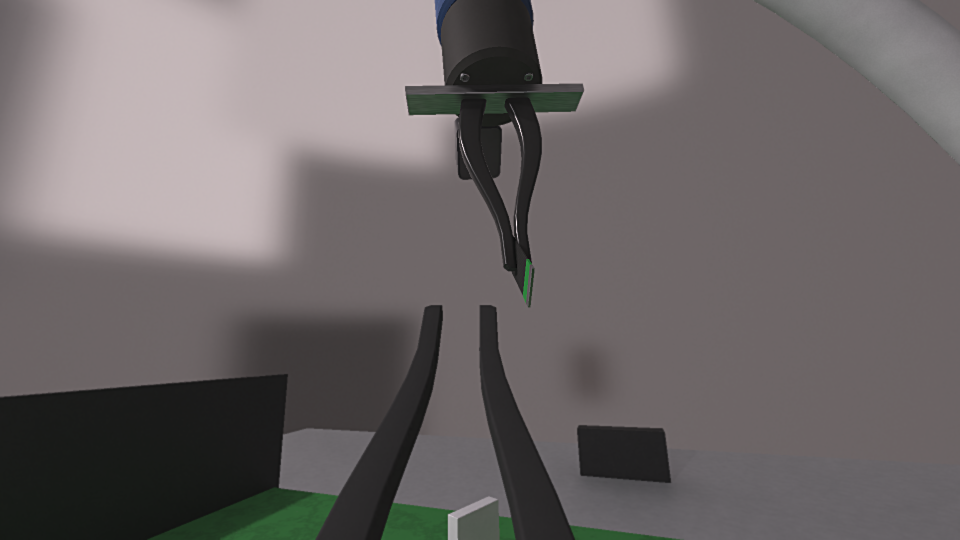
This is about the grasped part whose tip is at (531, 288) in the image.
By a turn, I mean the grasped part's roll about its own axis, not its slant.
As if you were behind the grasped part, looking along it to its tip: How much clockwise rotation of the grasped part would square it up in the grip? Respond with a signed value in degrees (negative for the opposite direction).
4
